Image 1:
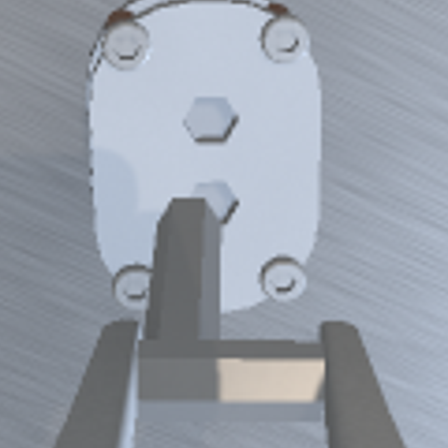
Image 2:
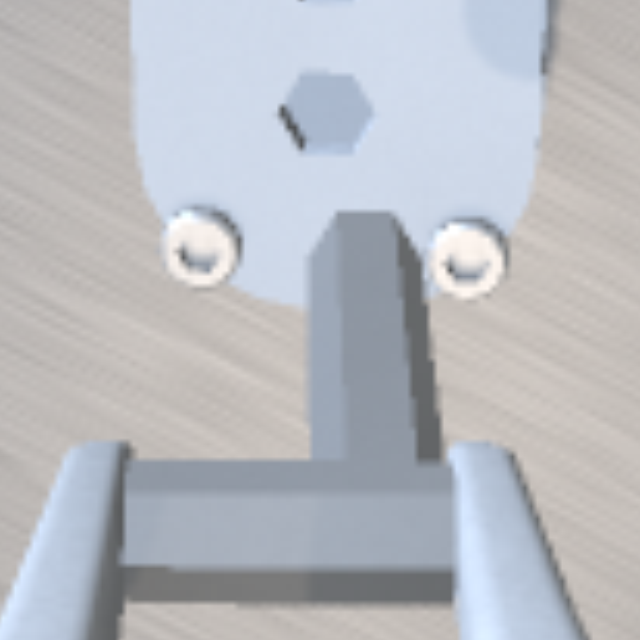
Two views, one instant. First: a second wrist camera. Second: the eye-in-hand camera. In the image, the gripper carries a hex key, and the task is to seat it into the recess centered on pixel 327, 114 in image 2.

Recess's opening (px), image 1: (210, 120)
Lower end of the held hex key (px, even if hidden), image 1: (189, 222)
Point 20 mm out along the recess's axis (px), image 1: (226, 169)
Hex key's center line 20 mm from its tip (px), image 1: (184, 292)
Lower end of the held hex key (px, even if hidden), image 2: (364, 256)
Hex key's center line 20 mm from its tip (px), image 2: (372, 378)
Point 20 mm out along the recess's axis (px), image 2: (298, 201)
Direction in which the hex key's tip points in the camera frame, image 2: [0.01, -0.41, 0.91]
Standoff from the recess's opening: 3.38 cm
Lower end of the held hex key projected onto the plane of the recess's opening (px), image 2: (403, 99)
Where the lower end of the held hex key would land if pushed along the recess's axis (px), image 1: (167, 132)
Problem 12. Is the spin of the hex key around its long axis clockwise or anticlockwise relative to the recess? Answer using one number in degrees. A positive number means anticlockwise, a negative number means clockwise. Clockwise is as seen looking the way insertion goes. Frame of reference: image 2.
-1
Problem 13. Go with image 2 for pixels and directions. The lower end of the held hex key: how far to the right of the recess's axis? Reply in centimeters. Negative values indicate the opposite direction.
0.56
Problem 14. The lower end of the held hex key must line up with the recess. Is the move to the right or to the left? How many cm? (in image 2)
0.56 cm left
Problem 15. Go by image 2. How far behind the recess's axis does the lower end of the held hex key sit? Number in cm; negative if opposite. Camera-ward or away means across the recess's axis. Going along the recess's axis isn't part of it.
-0.30
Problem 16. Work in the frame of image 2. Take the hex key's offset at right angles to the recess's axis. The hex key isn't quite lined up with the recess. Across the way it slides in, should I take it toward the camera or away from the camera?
away
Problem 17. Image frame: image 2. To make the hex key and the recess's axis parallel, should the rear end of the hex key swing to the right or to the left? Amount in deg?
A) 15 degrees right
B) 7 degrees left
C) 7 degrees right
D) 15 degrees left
B
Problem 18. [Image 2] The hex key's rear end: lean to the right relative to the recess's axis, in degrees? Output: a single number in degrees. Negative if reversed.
7
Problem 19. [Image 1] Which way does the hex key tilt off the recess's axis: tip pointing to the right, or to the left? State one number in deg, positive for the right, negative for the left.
7
